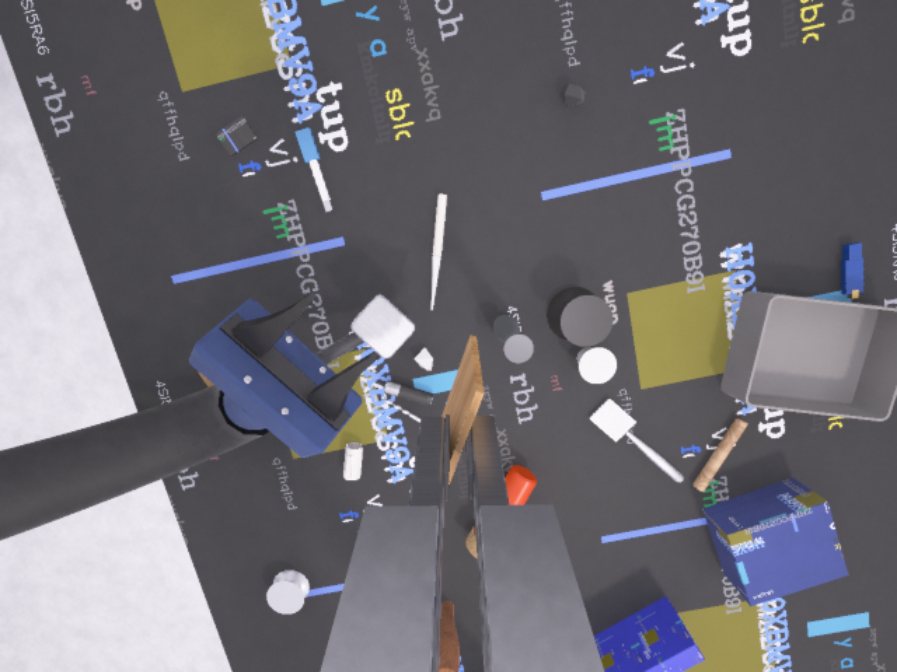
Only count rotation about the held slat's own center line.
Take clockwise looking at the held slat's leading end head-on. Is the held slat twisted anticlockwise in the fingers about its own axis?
Yes
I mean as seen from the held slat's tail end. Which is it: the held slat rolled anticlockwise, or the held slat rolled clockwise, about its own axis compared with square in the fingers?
Clockwise
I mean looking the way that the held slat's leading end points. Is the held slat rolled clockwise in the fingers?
Yes
